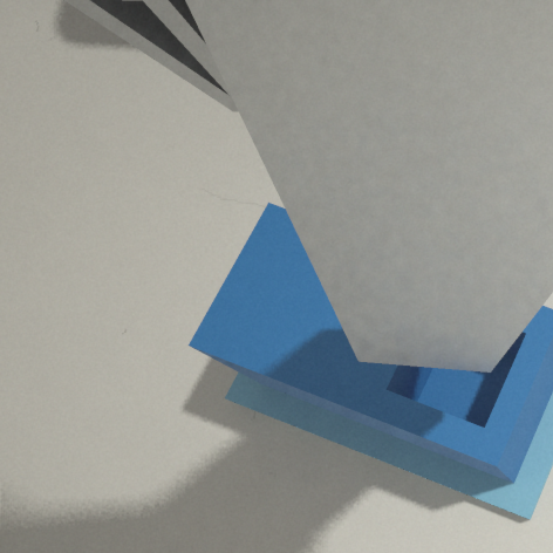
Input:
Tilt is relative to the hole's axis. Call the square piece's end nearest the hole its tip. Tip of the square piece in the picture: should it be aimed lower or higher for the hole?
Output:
lower

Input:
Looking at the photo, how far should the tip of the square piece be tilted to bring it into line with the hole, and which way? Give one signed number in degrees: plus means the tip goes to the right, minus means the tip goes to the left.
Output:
17°

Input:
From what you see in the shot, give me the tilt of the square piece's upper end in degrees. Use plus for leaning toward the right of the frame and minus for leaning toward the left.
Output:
17°

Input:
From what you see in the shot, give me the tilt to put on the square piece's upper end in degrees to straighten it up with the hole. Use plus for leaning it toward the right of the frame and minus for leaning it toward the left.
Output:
-17°

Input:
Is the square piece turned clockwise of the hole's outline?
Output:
No.

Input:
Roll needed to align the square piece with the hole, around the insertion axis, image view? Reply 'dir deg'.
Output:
cw 21

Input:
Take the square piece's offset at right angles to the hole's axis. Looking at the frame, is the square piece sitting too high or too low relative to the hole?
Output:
Too high

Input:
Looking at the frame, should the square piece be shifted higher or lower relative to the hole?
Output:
Lower
